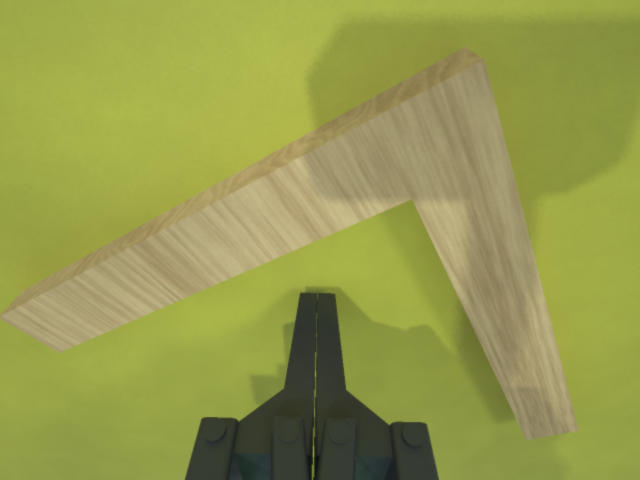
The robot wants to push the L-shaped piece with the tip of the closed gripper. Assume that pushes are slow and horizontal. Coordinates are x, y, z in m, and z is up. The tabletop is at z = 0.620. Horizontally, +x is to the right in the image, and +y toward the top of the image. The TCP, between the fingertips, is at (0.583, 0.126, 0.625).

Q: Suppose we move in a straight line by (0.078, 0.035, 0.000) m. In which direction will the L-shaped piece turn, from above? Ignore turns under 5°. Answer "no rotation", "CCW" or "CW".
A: no rotation
